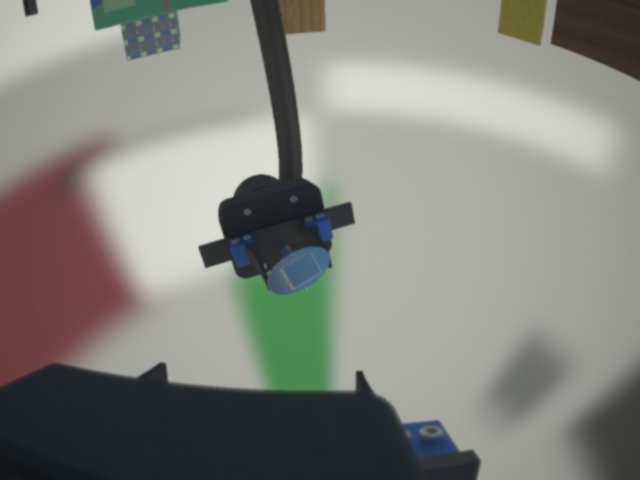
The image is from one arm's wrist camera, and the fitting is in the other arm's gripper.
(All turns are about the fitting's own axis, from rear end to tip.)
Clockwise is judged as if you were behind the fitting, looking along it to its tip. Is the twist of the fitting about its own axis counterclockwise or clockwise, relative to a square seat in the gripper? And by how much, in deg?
14° clockwise

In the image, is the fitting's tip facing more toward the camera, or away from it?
Toward

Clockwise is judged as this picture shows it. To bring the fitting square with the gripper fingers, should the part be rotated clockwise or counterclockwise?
Clockwise

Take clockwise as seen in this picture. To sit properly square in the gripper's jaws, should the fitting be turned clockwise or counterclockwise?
Clockwise

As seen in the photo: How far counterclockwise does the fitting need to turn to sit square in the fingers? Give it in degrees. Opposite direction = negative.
-14
